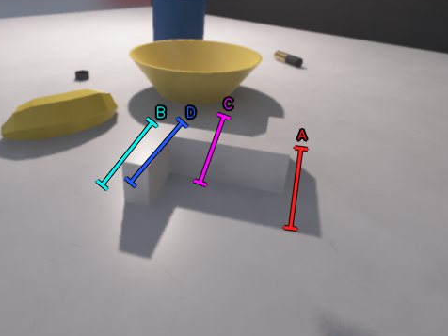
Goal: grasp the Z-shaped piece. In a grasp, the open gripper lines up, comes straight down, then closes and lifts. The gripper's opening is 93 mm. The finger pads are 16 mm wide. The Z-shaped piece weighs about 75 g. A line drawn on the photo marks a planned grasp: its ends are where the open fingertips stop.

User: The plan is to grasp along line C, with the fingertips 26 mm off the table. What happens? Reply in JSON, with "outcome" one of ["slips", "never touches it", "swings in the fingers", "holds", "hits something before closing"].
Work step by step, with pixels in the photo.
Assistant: Open fingertips: (200, 182) and (223, 116)
Way in: clear.
The fingers overlap it by 4 mm from their tips.
Width at the pads: 16 mm
Once gripped, the pads press on it head-on.
Weight: about 75 g
Center of mass: (216, 156), 2 mm horizontally from the middle of where it's gripped
The pads can hold that.
Answer: {"outcome": "holds"}
